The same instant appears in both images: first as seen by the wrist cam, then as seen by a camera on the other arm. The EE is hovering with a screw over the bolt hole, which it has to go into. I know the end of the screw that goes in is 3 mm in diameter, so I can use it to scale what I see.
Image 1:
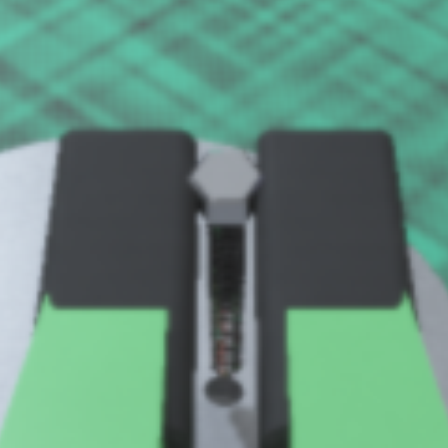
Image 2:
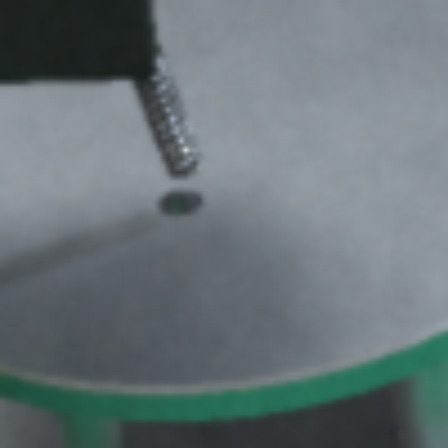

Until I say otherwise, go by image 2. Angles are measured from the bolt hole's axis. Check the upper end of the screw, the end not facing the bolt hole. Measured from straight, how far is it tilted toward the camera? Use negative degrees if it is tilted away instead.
-7°
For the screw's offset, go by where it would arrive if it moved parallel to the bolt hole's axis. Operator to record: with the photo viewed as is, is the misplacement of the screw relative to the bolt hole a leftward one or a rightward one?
Rightward
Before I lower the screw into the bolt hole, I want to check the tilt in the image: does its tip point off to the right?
Yes
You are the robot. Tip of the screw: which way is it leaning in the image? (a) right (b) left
a
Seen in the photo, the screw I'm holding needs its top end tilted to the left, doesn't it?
No
